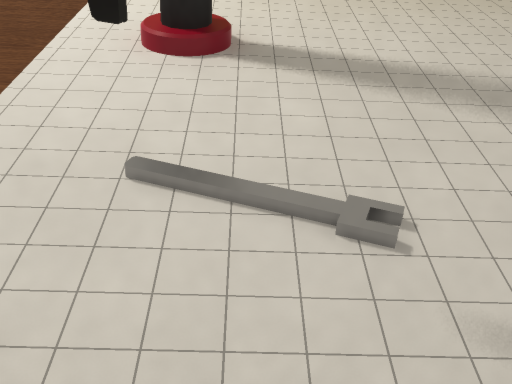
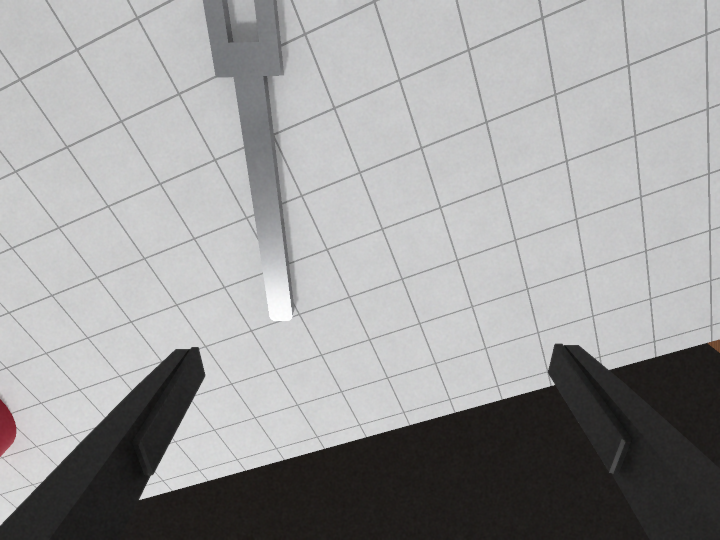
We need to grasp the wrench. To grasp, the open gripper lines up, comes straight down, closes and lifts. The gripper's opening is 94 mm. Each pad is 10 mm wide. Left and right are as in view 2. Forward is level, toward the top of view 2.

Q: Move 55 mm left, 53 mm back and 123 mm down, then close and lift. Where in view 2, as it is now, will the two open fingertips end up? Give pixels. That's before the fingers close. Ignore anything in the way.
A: [200, 300] and [354, 298]

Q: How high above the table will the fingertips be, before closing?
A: 4 mm

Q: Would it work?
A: Yes

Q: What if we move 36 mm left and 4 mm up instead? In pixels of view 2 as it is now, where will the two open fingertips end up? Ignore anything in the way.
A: [63, 370] and [419, 366]

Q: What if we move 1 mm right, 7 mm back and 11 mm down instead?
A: [223, 355] and [533, 352]
